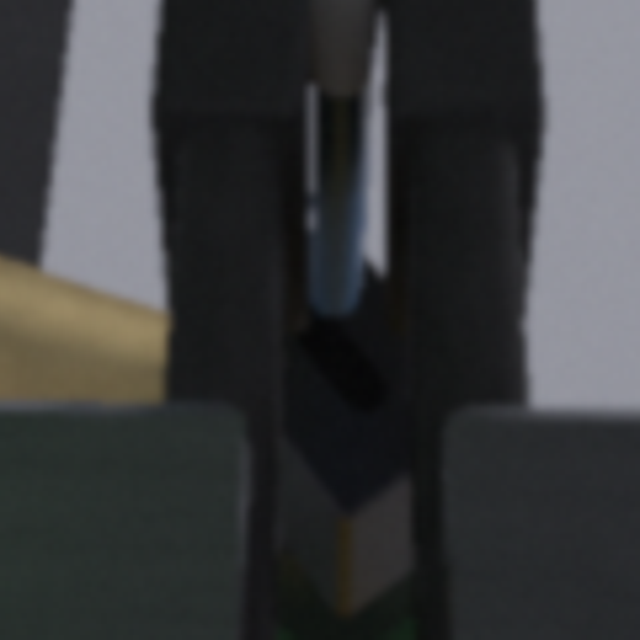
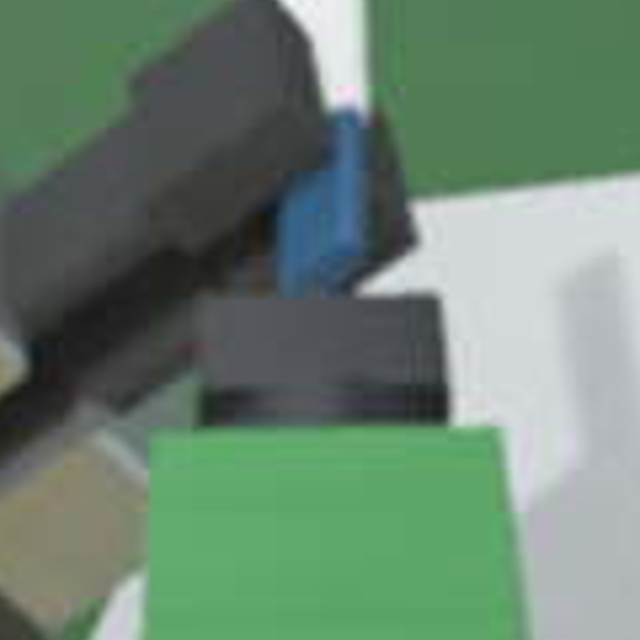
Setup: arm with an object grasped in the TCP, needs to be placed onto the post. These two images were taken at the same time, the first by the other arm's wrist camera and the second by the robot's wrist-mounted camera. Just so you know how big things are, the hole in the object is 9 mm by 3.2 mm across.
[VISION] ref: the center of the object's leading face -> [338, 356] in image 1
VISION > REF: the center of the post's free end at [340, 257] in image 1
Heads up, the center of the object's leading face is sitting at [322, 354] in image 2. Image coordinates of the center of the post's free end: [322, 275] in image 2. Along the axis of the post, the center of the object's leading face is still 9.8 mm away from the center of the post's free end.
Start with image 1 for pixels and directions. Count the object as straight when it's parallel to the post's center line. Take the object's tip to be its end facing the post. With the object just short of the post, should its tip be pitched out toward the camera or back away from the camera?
Back away from the camera
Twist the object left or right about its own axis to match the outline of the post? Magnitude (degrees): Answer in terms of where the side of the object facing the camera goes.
Left, 44 deg
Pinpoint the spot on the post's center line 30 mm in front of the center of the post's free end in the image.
[332, 539]
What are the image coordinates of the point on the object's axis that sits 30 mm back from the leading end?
[332, 609]
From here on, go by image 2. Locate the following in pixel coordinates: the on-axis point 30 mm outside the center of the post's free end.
[324, 544]
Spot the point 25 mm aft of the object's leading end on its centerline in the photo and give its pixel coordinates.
[330, 590]
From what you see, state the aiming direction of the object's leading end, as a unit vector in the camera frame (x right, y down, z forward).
[-0.02, -0.59, 0.80]
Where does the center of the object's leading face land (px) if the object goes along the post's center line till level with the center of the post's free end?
[321, 275]
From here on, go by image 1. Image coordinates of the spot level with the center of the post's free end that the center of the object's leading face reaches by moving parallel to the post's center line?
[341, 258]
